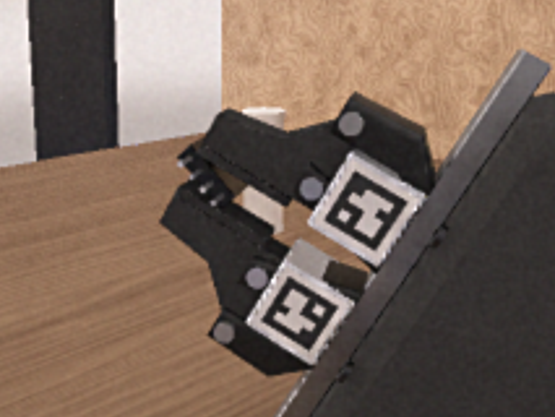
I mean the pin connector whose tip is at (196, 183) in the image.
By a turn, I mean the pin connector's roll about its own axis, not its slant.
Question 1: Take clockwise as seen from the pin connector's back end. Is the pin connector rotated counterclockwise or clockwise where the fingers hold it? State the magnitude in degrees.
counterclockwise, 19°

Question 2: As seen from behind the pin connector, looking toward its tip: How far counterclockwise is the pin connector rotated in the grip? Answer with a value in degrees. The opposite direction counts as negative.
19
